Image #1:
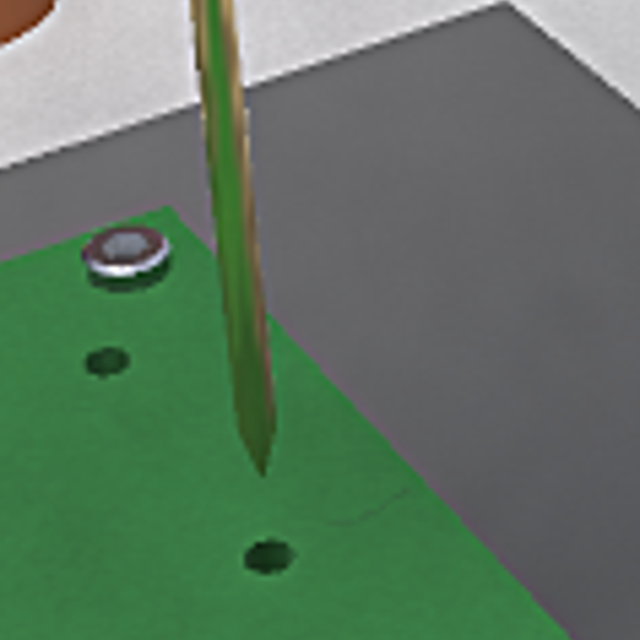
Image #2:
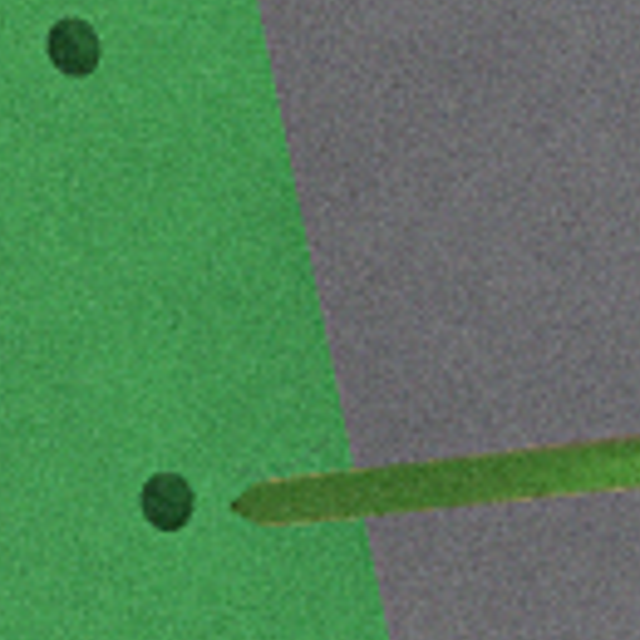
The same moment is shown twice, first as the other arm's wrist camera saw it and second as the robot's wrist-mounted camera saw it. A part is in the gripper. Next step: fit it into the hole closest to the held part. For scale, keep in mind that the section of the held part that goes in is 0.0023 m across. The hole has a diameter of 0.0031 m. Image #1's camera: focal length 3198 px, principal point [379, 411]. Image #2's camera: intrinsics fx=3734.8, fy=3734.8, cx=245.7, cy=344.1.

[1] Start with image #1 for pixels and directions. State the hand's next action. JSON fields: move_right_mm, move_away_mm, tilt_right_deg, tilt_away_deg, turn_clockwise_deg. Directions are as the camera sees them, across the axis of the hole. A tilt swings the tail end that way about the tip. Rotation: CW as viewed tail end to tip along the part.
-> {"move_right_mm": -0.2, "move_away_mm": 0.7, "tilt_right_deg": -1, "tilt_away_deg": 1, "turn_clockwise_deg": 0}
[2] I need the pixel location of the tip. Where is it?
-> [262, 474]
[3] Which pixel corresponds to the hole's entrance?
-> [269, 557]
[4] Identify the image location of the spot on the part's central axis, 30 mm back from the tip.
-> [213, 20]
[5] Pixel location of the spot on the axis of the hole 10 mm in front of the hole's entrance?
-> [252, 421]
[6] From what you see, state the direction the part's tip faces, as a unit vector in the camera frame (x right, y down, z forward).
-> [0.06, 0.80, 0.60]
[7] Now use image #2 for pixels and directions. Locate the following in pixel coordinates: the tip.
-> [231, 507]
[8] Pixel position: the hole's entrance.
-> [167, 501]
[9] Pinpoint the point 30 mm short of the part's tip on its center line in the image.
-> [574, 468]
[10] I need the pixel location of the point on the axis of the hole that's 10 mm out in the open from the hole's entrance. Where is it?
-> [262, 487]
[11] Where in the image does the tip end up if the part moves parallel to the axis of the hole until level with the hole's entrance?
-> [168, 516]
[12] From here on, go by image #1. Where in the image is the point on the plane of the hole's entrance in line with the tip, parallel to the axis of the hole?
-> [272, 564]
